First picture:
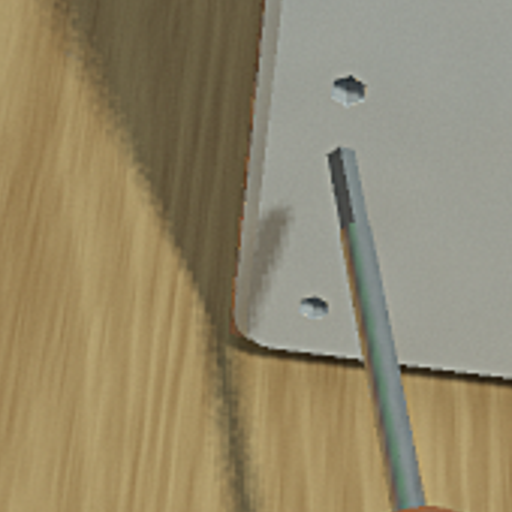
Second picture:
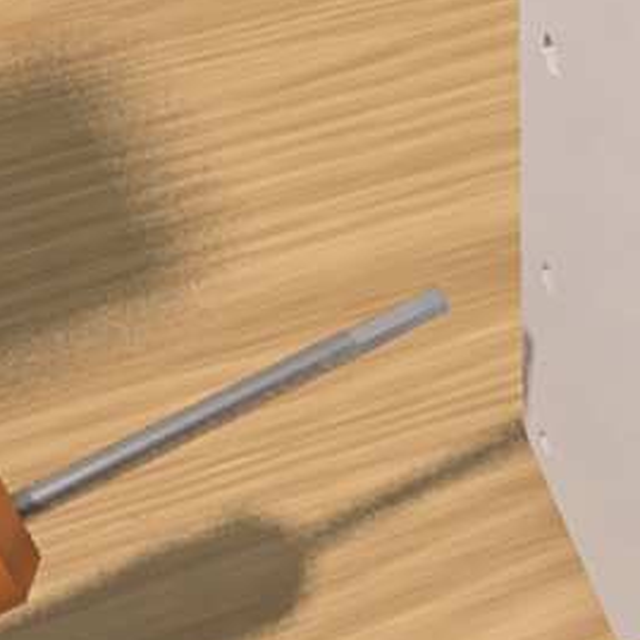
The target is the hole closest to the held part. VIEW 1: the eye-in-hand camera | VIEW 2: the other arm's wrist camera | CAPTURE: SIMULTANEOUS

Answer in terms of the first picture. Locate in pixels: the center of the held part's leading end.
(341, 156)
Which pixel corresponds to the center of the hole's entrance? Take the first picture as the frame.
(348, 91)
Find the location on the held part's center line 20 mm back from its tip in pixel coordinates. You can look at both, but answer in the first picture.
(371, 315)
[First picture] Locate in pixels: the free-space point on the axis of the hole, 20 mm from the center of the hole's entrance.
(341, 231)
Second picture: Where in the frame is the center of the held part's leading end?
(442, 297)
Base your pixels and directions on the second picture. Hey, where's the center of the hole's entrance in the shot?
(547, 277)
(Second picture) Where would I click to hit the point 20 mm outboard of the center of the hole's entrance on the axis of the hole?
(356, 334)
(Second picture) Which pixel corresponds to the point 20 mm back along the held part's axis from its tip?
(260, 388)
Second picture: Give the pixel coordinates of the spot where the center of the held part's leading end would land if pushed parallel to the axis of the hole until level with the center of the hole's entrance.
(545, 267)
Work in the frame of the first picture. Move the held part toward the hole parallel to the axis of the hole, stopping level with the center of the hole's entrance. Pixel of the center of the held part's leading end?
(345, 82)
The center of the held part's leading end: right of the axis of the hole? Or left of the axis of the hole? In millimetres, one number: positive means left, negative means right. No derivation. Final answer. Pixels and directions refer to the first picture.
0.4
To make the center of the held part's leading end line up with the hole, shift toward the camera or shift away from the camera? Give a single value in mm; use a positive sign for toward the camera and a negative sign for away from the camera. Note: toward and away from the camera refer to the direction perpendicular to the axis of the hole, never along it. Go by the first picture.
-1.1
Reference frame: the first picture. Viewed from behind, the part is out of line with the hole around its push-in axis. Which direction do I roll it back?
Clockwise
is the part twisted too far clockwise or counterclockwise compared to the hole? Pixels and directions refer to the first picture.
counterclockwise
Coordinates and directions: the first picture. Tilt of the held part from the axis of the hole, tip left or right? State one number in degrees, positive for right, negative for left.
-10
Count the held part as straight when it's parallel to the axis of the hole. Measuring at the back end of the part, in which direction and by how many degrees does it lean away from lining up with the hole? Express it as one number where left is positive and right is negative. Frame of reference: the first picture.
-10°
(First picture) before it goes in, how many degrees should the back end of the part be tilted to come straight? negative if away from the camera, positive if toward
+3°
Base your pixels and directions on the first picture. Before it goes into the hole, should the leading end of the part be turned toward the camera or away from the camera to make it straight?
away
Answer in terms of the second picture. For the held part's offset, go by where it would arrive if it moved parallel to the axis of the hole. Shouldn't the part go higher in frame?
No
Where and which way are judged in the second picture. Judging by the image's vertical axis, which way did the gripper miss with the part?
Up
